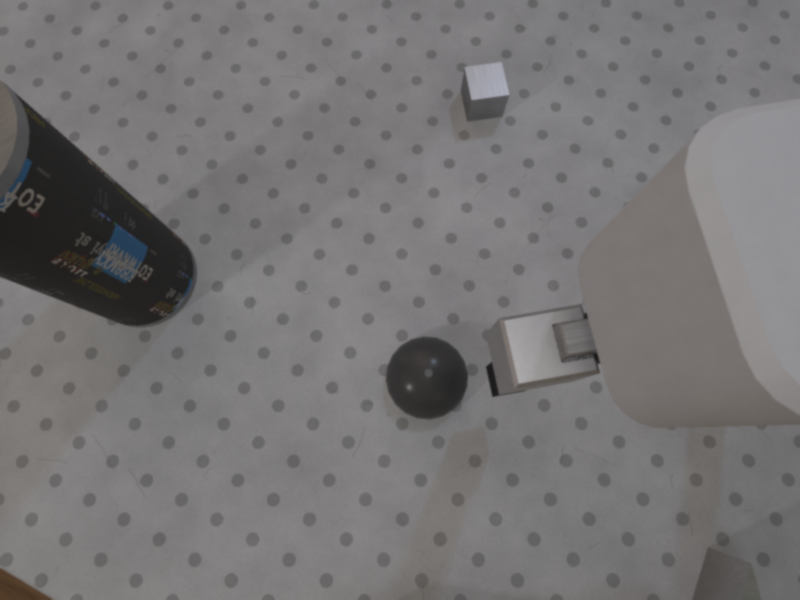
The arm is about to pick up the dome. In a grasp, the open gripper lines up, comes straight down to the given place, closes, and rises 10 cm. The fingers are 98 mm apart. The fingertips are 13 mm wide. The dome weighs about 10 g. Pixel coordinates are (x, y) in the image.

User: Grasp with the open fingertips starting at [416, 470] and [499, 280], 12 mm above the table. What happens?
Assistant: It slips out of the fingers as they lift.
